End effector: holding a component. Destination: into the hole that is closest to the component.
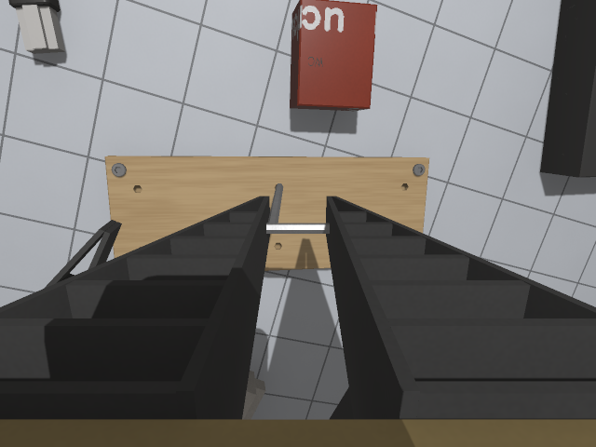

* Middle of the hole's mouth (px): (278, 188)
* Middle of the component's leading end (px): (279, 186)
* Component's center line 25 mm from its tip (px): (276, 202)
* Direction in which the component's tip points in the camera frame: [0.00, -0.32, 0.95]
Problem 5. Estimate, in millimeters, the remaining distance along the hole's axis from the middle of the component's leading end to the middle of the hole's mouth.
Can't tell exactly when looking along the axis: about 2 to 22 mm. A look from the side would help.
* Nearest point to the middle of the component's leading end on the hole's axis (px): (282, 192)
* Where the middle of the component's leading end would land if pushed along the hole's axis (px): (276, 182)
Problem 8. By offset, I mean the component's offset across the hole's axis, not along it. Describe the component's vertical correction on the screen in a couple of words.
Move it down
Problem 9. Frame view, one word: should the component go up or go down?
down
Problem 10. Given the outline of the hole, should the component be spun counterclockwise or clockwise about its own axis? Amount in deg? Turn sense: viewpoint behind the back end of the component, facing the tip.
Can't tell exactly from this view: somewhere between 10° clockwise and 24° counterclockwise. I'd look again from closer, or from another side.
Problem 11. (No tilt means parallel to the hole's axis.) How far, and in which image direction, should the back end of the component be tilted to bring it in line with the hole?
9° to the right
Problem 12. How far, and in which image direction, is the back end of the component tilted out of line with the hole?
9° to the left
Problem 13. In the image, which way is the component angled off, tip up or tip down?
Tip up
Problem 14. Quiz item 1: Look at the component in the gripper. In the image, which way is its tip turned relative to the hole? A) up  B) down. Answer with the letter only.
A
